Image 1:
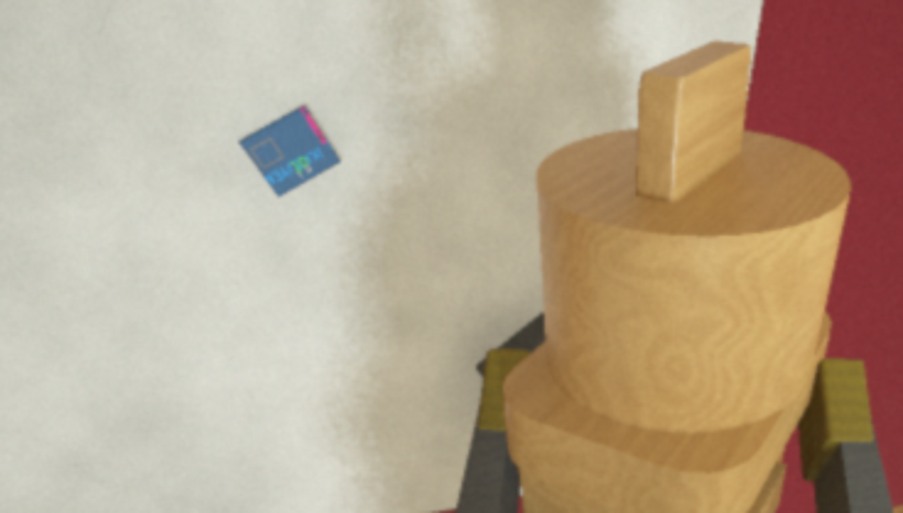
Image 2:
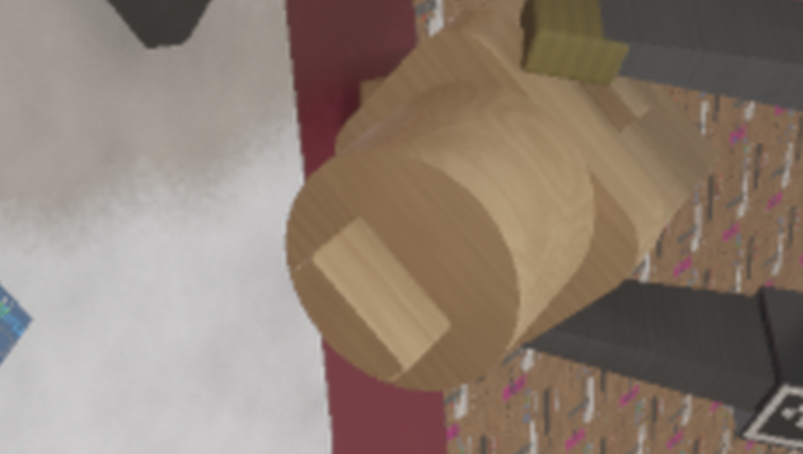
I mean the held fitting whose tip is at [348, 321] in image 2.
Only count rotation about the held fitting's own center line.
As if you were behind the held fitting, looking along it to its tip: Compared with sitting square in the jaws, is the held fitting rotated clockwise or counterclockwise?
counterclockwise
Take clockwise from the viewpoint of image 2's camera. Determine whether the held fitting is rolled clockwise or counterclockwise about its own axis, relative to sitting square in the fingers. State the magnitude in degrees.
26.3° clockwise
